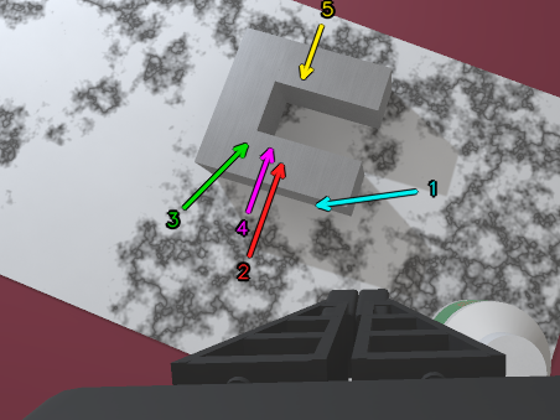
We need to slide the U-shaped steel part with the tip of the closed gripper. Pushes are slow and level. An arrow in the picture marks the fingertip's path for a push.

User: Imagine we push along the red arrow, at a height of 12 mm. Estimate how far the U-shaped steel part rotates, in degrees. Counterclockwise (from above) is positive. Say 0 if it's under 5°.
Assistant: 0
